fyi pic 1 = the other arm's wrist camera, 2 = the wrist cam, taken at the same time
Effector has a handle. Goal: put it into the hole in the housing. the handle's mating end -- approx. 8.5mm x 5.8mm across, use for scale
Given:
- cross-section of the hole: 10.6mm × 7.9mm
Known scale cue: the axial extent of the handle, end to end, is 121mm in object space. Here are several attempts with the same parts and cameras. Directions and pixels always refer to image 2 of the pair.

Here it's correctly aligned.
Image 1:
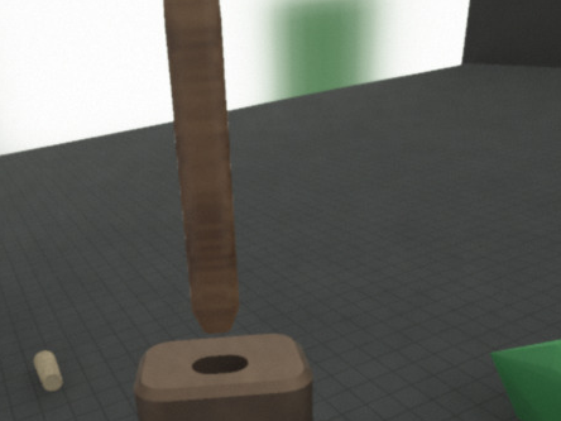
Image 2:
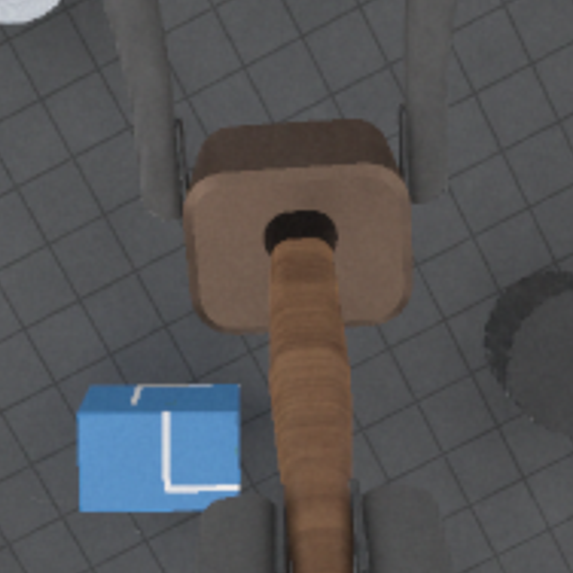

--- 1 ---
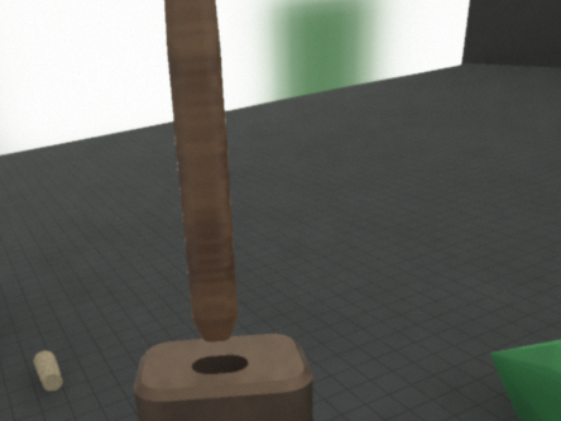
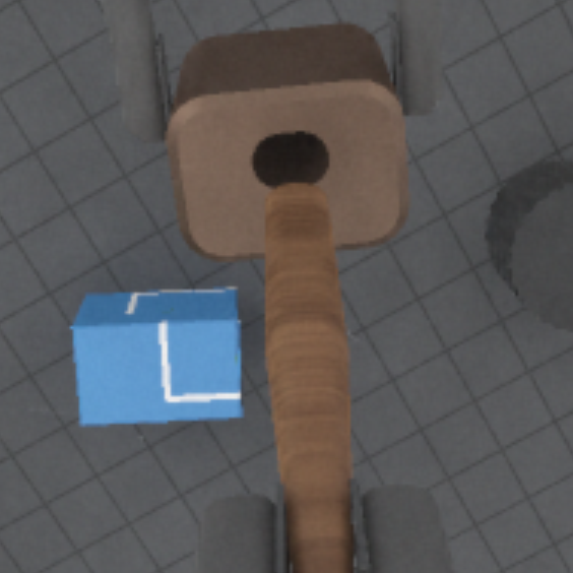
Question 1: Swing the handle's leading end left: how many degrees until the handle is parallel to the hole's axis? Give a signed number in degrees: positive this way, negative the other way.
0

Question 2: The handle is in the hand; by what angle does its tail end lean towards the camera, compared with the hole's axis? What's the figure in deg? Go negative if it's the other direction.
0

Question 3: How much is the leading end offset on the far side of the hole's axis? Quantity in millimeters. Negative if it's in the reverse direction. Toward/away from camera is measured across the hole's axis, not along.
4

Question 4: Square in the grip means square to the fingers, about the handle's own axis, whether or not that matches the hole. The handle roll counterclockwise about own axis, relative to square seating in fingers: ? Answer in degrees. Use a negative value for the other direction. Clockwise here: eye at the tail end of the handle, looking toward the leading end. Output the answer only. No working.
0

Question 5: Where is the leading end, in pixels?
(295, 195)

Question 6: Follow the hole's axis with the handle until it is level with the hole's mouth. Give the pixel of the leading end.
(295, 186)

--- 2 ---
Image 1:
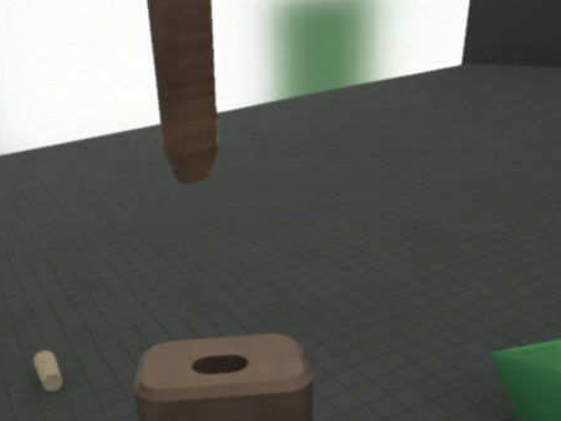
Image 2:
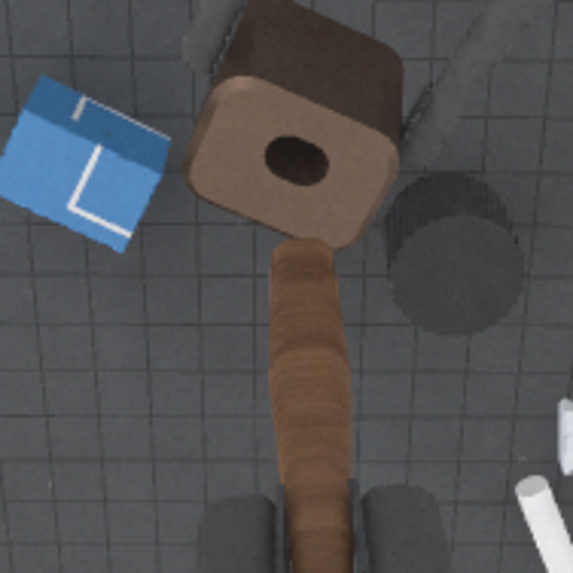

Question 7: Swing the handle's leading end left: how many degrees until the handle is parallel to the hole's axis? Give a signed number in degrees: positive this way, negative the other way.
-3

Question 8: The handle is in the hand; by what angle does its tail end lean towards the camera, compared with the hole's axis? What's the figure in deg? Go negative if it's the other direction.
16

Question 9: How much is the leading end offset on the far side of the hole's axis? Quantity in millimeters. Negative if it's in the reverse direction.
-4

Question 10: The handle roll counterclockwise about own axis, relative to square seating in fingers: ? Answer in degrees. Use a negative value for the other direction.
0

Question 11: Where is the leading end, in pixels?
(301, 251)

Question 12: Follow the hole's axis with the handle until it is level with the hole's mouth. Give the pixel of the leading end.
(319, 140)

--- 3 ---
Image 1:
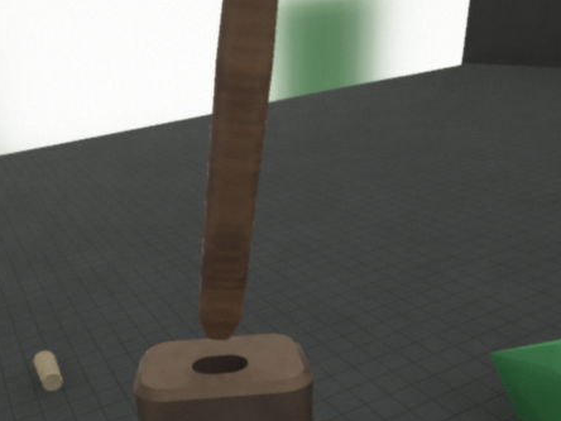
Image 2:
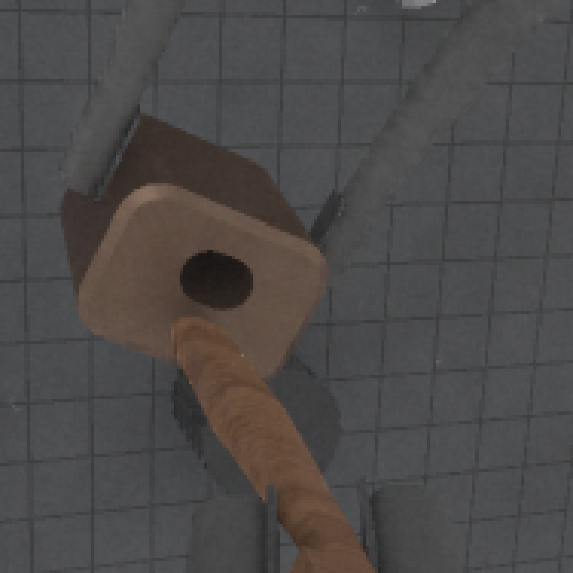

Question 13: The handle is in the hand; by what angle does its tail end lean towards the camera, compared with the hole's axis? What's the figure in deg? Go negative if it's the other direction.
14

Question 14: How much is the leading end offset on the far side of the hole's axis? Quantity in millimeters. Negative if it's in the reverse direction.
5

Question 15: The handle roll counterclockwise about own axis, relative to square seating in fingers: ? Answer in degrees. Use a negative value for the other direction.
-28

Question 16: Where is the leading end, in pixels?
(195, 335)

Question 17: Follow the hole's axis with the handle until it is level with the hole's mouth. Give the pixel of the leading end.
(192, 326)

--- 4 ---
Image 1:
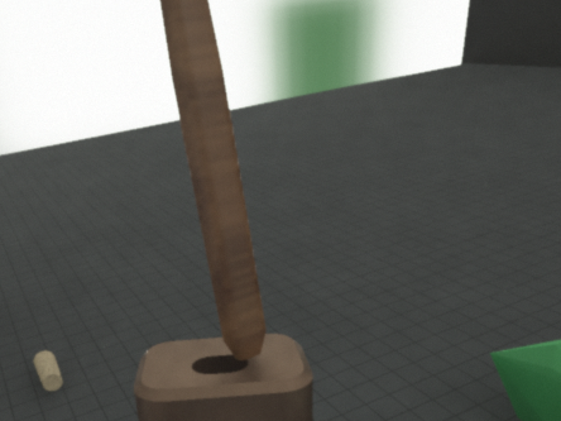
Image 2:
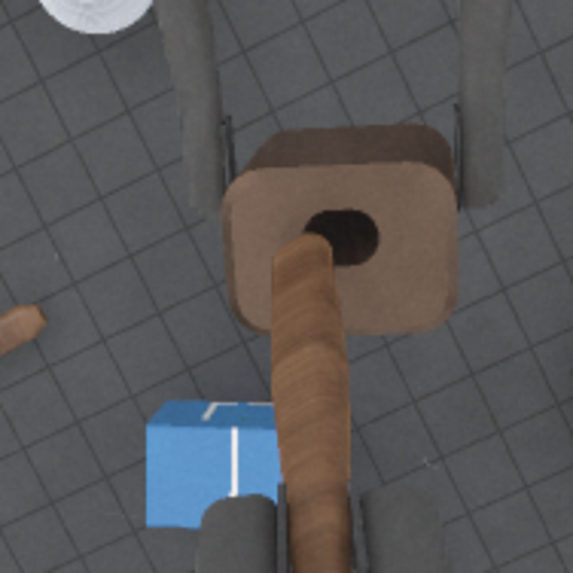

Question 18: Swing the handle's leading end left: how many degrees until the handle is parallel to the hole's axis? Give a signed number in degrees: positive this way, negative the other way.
-7

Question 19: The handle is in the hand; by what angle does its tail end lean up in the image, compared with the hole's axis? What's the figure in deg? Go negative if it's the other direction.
-2

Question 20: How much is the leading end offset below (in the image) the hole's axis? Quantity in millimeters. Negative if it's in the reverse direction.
2

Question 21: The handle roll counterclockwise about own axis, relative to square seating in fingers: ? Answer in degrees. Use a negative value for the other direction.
28

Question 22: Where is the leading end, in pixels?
(301, 251)

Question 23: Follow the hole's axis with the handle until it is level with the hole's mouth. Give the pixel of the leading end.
(302, 249)
